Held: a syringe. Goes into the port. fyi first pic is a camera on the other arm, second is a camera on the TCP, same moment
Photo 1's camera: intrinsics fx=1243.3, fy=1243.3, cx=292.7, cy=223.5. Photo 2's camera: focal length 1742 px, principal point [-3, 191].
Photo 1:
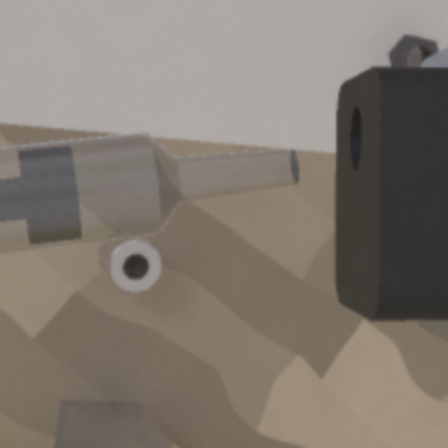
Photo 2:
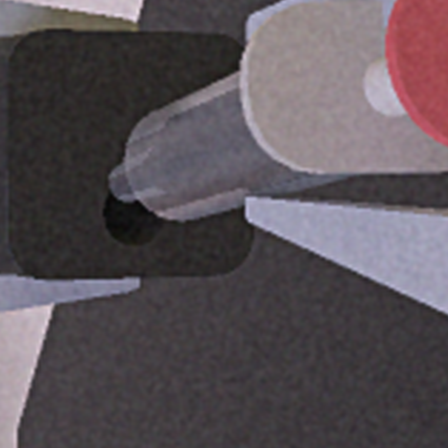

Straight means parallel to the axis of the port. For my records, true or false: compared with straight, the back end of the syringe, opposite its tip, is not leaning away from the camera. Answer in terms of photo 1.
True
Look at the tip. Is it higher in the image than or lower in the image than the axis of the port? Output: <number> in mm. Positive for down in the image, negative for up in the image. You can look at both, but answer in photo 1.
4
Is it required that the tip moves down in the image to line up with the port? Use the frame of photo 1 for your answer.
No
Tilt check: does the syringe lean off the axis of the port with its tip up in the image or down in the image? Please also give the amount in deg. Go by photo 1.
7° up
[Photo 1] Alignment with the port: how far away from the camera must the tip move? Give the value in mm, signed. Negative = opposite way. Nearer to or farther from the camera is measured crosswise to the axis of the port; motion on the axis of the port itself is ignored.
5
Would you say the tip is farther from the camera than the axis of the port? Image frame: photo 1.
No
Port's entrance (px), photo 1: [356, 138]
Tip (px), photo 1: [294, 166]
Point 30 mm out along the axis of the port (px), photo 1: [117, 135]
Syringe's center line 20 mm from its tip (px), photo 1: [131, 185]
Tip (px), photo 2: [127, 182]
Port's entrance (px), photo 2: [134, 212]
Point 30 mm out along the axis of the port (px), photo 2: [251, 219]
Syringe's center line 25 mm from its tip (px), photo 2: [204, 154]
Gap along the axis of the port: 8 mm
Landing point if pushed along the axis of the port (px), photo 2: [98, 181]
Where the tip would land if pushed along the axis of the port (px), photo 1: [362, 167]
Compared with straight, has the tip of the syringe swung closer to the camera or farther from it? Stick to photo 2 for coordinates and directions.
farther
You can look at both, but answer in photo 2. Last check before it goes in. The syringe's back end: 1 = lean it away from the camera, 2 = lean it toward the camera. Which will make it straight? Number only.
1
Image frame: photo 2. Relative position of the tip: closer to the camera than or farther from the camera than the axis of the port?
Closer
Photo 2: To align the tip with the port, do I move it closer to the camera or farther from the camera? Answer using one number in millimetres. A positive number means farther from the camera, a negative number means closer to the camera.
5
